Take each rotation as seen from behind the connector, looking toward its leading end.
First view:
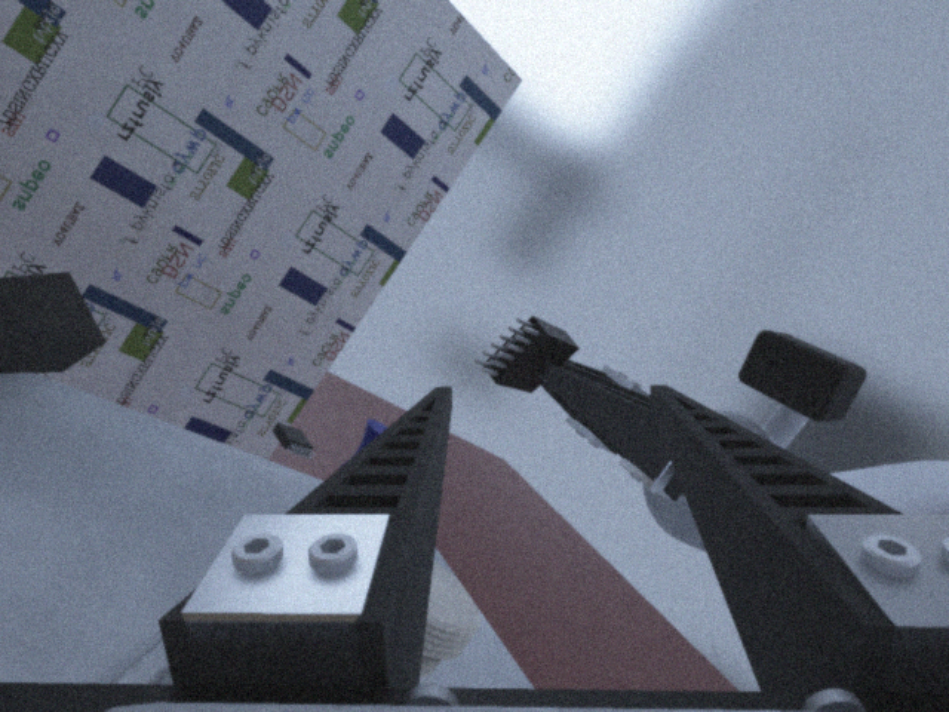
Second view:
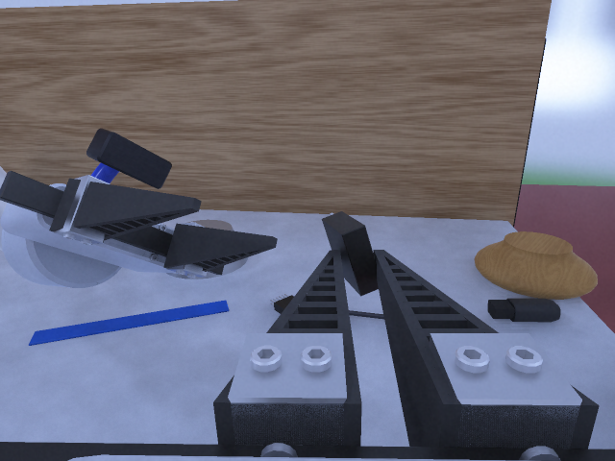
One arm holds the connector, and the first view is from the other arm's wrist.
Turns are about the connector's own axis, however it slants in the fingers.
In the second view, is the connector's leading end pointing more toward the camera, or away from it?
Away
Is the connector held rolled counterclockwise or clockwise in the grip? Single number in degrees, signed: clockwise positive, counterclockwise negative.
-17
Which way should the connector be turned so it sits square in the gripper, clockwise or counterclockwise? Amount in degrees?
Clockwise, 17°
